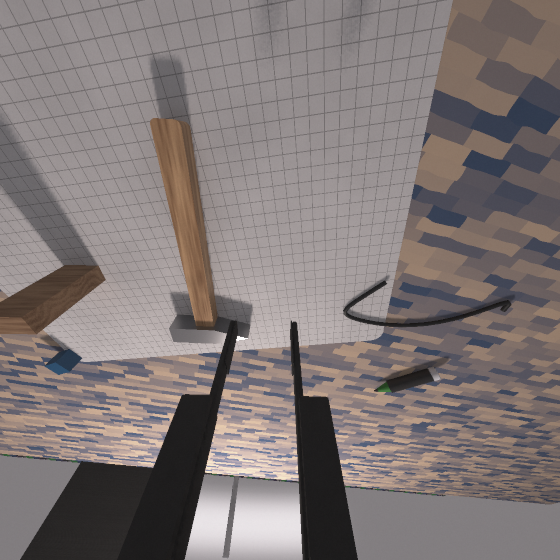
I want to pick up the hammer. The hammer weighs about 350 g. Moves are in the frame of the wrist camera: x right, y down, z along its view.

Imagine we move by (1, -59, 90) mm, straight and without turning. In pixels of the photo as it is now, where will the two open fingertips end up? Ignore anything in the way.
(253, 257) and (287, 257)

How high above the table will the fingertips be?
-20 mm

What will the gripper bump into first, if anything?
The table
